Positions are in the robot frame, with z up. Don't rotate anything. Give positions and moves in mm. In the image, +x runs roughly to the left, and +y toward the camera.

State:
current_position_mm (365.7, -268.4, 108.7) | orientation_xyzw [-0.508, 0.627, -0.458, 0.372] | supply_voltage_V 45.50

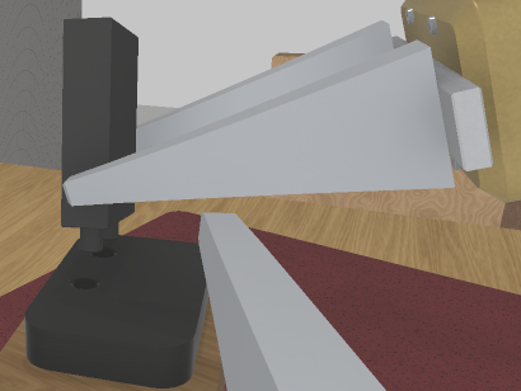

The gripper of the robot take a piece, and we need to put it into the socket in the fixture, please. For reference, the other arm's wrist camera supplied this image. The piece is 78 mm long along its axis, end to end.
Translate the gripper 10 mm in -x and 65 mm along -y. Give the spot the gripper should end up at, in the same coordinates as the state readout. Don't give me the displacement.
(355.7, -333.4, 108.7)
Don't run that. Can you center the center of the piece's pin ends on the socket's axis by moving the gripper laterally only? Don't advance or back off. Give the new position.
(367.4, -261.7, 108.7)
